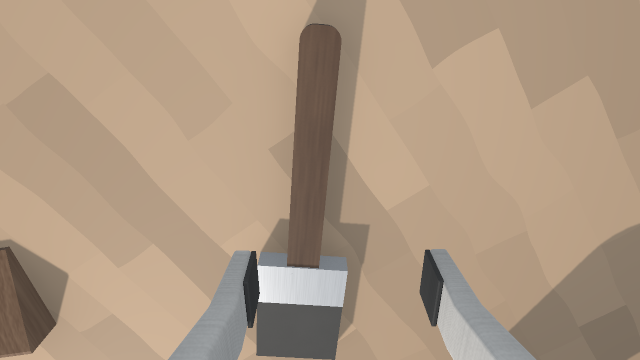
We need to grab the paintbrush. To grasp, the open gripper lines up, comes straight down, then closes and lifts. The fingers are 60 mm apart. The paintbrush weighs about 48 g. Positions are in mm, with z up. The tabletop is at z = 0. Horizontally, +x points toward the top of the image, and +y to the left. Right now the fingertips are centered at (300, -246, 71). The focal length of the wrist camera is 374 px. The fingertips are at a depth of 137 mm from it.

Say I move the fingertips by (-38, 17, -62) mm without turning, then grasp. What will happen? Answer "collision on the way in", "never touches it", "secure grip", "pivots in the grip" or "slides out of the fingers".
secure grip
